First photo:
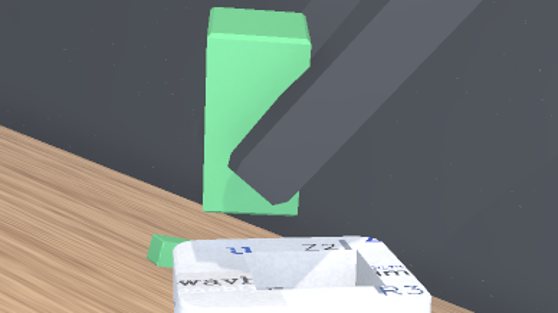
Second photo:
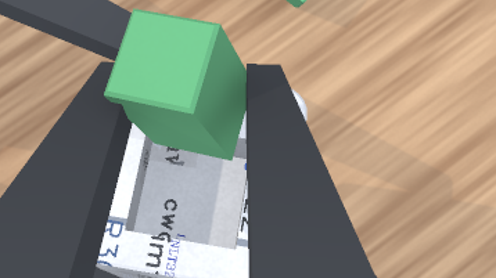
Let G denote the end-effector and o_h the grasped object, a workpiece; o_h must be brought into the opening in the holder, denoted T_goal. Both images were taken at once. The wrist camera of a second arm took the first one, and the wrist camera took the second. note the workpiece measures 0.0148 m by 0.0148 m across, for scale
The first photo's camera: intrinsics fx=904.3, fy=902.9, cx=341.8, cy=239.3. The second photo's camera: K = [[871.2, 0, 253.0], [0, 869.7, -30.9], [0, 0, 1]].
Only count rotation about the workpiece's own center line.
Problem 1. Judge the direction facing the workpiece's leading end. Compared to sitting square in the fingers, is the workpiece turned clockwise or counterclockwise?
Counterclockwise
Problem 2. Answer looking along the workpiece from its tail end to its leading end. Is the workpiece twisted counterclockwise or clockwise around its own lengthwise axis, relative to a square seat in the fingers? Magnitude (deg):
Clockwise, 15°
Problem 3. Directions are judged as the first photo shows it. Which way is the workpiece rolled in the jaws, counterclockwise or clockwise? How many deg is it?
Clockwise, 15°
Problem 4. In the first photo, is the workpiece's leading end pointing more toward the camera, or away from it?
Away
